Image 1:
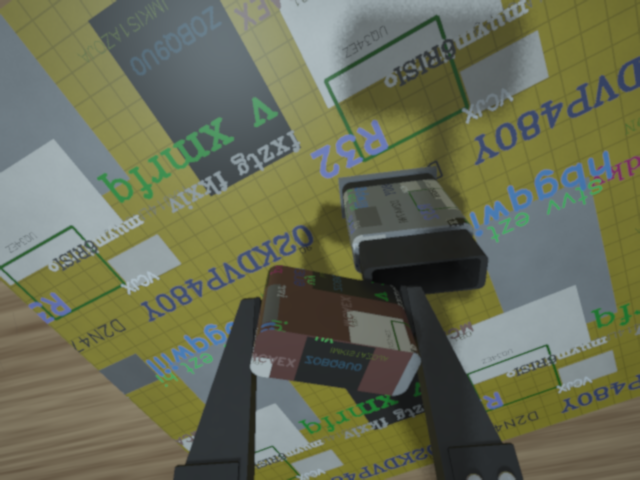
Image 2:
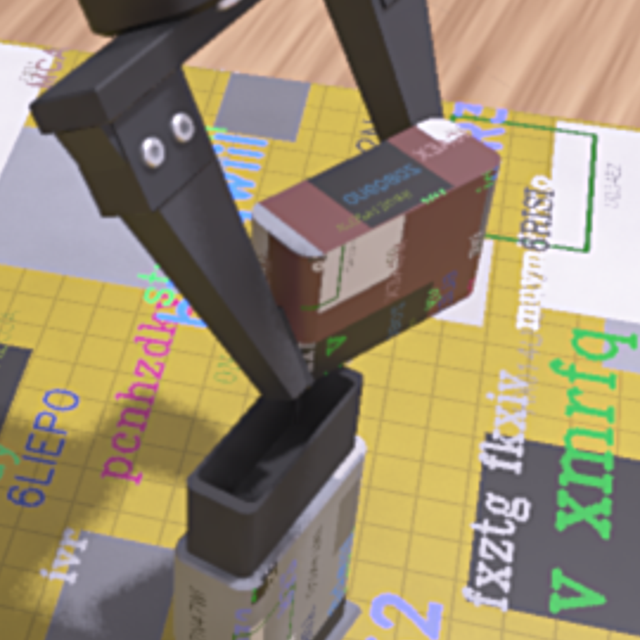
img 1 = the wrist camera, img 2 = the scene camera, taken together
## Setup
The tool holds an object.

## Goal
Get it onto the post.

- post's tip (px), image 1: (425, 278)
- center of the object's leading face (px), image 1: (330, 295)
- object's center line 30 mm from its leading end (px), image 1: (335, 363)
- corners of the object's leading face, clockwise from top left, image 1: (269, 262), (401, 287), (384, 325), (260, 304)
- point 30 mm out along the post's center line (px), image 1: (454, 343)
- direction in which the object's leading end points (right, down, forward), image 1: [-0.02, -0.50, 0.87]
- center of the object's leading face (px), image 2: (359, 314)
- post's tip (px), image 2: (277, 428)
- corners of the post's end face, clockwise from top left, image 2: (301, 347), (368, 375), (250, 517), (181, 484)
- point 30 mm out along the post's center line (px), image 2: (286, 303)
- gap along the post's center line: 1.8 mm
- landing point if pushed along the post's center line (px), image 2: (359, 321)
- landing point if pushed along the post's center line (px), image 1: (330, 292)
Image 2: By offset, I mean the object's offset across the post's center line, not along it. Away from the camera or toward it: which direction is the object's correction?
Toward the camera.
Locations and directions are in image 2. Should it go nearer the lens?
Yes
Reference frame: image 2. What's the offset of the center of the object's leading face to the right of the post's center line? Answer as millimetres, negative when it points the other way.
13.1
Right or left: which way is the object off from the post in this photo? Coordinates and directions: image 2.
It's off to the right.
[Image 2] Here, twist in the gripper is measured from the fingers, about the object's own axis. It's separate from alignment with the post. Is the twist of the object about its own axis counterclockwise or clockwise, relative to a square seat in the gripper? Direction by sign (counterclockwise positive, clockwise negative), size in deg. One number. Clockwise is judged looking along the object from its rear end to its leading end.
-18
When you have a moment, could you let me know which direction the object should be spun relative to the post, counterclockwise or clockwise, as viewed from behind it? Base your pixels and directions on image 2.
Counterclockwise
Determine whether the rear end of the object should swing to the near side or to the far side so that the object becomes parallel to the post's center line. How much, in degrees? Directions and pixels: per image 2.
0°
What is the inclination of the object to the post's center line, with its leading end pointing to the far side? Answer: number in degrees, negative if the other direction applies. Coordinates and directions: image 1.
1
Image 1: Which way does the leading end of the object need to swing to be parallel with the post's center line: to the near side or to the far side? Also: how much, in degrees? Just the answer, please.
near side, 1°
